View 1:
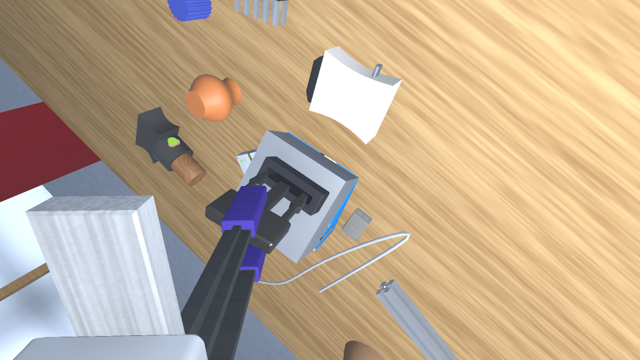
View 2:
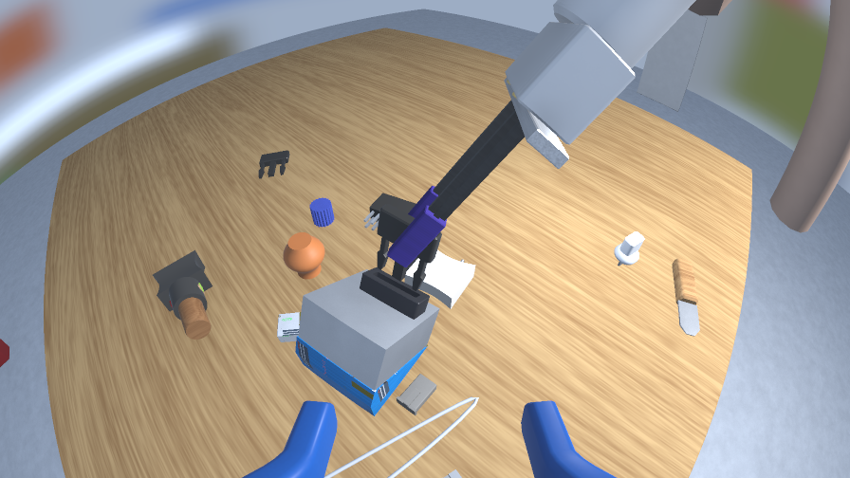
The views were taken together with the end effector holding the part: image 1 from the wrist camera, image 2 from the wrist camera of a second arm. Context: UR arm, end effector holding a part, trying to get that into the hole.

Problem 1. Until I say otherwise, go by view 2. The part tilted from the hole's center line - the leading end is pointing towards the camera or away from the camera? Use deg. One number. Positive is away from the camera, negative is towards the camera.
20.9

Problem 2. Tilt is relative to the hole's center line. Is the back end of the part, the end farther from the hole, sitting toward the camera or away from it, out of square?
Toward the camera

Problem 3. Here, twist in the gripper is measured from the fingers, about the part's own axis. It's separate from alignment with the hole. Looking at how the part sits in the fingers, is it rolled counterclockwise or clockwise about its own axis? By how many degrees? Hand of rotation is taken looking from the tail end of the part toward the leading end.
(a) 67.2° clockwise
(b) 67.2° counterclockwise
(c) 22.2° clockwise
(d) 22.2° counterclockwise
c

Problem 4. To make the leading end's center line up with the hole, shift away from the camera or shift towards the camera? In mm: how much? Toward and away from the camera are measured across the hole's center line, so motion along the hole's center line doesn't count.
0.0 mm

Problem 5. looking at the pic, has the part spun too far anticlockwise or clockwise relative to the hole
anticlockwise

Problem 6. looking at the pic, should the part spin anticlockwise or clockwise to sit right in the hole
clockwise
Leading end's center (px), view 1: (284, 186)
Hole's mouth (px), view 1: (288, 185)
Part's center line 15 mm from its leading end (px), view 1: (272, 197)
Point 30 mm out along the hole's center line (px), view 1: (264, 190)
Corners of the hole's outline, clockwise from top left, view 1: (268, 166), (313, 197), (308, 205), (264, 174)
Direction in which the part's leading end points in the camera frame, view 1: [0.38, -0.42, 0.82]
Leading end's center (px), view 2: (398, 277)
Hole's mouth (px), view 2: (395, 284)
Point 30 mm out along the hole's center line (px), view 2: (406, 245)
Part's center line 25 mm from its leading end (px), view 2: (404, 250)
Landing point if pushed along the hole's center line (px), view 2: (396, 284)
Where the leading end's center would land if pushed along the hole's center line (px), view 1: (288, 185)

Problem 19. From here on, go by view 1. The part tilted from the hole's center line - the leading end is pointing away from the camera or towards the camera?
Towards

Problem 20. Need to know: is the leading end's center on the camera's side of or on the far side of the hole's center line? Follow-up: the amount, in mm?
0.3 mm to the camera's side

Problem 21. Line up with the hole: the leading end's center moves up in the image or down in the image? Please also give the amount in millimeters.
0.1 mm up
